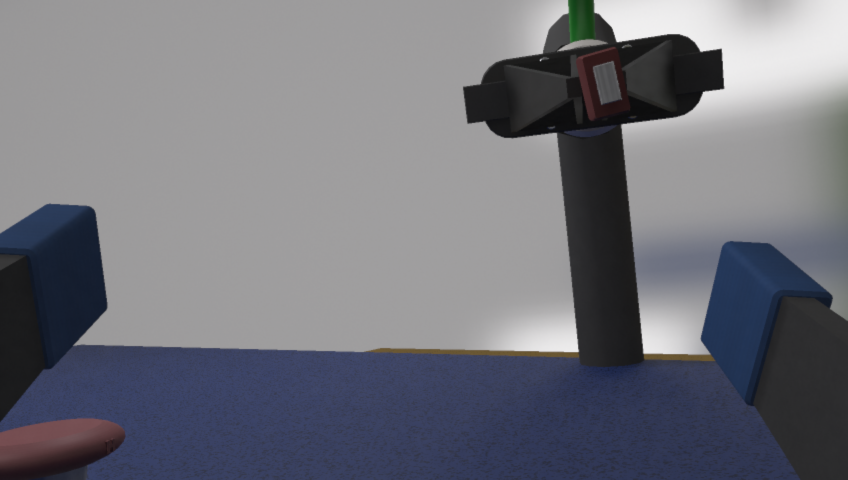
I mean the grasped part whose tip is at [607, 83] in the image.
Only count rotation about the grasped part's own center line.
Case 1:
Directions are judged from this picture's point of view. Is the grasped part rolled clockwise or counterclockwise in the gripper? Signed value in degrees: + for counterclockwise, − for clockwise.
7
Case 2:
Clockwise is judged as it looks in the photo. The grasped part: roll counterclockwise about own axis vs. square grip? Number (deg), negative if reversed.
7
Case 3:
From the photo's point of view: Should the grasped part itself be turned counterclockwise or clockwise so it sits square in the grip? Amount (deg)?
7 degrees clockwise
